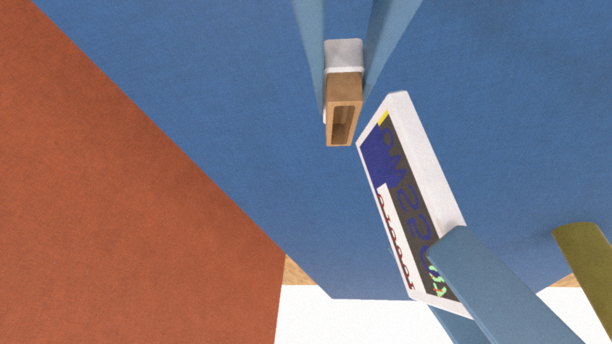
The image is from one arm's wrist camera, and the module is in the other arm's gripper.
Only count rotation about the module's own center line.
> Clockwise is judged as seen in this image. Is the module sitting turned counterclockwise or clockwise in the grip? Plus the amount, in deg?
clockwise, 10°
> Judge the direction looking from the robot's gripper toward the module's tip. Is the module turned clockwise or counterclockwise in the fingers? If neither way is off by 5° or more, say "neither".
clockwise
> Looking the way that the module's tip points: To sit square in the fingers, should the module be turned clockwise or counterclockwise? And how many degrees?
counterclockwise, 10°
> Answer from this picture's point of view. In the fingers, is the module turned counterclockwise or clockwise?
clockwise
